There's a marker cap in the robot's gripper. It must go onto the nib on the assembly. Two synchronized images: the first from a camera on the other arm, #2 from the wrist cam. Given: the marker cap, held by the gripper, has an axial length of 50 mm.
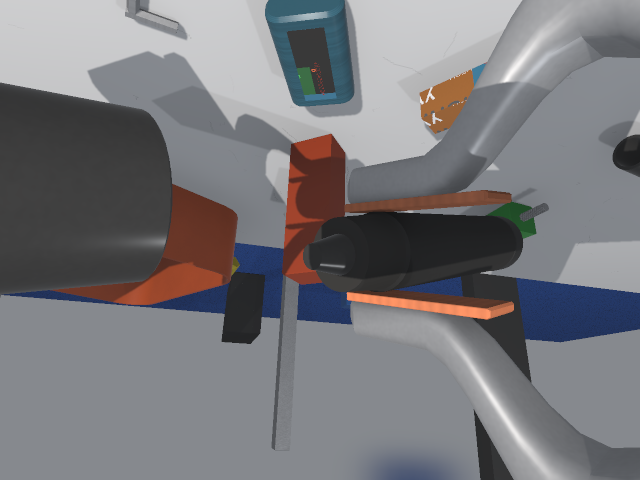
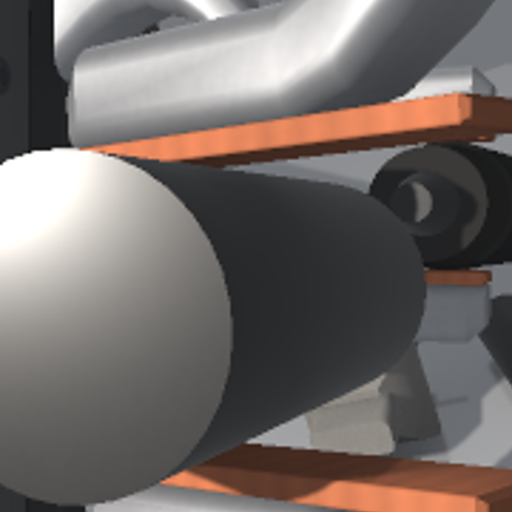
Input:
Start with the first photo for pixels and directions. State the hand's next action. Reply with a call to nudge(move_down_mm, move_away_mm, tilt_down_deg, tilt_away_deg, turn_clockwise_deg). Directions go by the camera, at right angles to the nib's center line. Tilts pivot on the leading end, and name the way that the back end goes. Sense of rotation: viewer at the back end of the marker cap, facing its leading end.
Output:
nudge(8.2, 1.0, 0, -3, 0)
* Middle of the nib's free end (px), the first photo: (312, 256)
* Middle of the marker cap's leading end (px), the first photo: (136, 196)
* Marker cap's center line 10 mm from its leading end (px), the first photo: (28, 191)
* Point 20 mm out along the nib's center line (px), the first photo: (202, 264)
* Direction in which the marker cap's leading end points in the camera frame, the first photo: [0.72, -0.02, 0.69]
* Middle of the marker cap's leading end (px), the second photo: (315, 288)
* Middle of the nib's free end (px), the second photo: (410, 202)
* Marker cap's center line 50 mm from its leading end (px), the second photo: (62, 327)
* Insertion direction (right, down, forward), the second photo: [0.56, -0.04, 0.83]
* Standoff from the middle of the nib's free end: 28.7 mm
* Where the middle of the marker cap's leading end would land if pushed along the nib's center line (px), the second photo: (398, 278)
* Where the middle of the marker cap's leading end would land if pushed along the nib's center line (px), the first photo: (315, 205)
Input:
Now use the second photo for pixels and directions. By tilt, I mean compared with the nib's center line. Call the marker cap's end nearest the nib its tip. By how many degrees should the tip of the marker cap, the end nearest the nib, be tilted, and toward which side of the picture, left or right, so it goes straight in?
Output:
3° to the right
